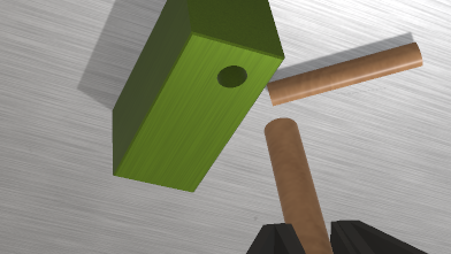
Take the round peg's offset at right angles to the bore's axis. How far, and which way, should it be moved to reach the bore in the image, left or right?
7.0 mm left
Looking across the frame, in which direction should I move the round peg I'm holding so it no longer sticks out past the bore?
To the left.
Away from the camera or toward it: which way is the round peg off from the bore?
toward
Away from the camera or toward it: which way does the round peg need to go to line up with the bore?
away
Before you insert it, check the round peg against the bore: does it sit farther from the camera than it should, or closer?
Closer
